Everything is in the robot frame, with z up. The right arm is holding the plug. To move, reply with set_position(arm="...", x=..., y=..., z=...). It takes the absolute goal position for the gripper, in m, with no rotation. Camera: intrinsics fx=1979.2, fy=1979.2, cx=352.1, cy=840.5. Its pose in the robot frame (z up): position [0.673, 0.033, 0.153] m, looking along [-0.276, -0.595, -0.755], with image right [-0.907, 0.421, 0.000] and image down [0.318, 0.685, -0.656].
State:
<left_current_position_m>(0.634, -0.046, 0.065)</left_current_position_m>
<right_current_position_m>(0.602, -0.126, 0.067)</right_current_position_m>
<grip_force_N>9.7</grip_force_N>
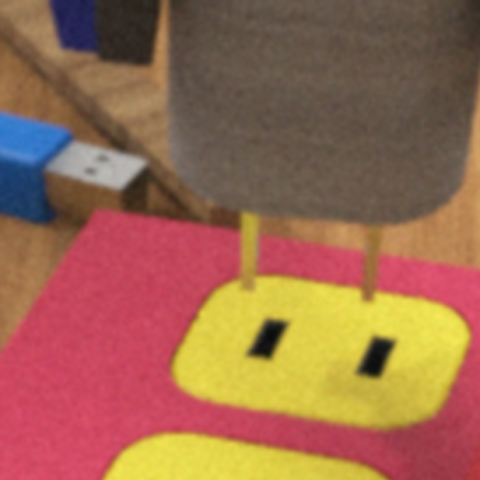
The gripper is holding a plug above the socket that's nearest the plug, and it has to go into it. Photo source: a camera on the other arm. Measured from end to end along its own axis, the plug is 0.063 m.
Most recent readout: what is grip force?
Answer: 9.7 N

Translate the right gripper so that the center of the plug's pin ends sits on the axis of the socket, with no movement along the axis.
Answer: set_position(arm="right", x=0.599, y=-0.130, z=0.067)

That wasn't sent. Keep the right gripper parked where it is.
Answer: set_position(arm="right", x=0.602, y=-0.126, z=0.067)
